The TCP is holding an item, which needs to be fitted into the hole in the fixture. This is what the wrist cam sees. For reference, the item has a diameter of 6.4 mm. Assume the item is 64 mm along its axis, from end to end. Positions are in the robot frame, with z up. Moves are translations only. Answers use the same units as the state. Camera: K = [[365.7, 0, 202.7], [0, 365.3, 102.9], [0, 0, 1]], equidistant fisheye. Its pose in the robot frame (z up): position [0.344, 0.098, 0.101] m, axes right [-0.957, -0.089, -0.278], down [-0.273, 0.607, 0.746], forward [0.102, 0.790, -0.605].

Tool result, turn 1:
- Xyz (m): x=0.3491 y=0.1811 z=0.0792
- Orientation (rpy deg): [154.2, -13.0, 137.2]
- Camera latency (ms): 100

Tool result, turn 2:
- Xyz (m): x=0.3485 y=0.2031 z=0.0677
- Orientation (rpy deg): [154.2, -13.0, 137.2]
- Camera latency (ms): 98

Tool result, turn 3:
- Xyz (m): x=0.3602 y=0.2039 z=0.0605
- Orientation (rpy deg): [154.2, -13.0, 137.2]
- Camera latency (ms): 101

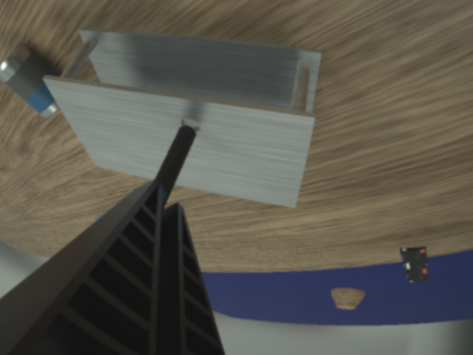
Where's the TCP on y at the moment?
0.2039
